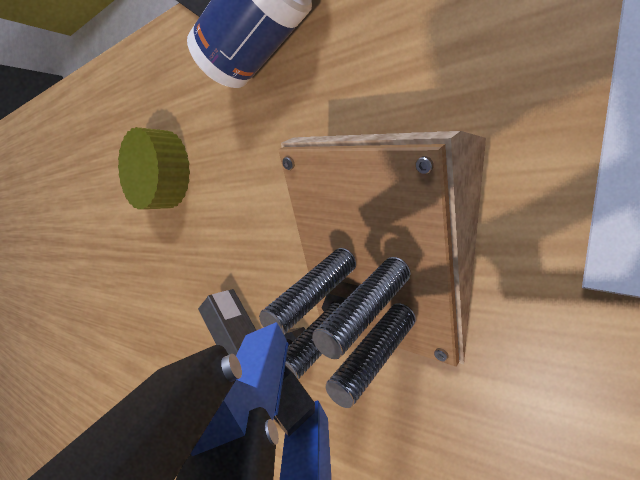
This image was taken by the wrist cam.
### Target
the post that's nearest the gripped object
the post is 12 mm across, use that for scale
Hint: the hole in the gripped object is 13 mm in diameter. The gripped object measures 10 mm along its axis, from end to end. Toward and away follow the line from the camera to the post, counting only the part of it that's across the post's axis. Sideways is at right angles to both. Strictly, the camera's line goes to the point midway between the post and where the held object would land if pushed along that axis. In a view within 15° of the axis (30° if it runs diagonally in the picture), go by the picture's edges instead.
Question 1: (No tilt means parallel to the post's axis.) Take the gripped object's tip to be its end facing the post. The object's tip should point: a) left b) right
a
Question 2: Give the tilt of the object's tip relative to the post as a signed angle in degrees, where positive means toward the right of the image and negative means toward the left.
+5°
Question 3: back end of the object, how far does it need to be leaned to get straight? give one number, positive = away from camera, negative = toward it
-18°
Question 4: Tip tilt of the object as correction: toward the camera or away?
As correction, the tip should be tilted 18° away from the camera.
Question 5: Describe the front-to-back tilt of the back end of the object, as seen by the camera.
Leaning away from the camera
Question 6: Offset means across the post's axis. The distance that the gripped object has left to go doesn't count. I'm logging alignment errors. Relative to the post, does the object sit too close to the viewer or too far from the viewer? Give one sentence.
It sits too far from the viewer.
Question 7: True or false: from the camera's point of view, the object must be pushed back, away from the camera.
False
